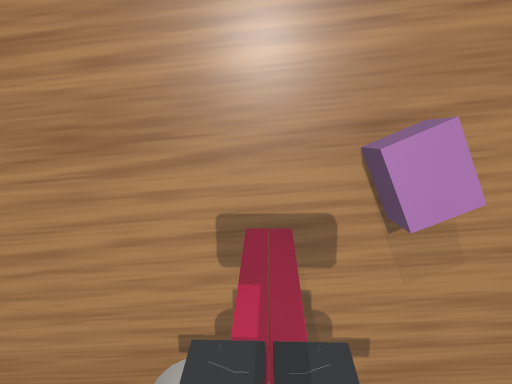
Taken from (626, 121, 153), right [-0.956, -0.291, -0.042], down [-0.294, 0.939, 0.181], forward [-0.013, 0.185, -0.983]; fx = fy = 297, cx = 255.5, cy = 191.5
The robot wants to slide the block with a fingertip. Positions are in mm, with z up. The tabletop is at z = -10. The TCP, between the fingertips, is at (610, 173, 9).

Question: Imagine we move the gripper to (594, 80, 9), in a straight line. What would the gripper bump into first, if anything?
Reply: Nothing

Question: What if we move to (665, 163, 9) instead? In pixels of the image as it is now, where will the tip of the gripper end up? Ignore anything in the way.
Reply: (169, 194)

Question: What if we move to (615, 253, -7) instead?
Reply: (221, 352)
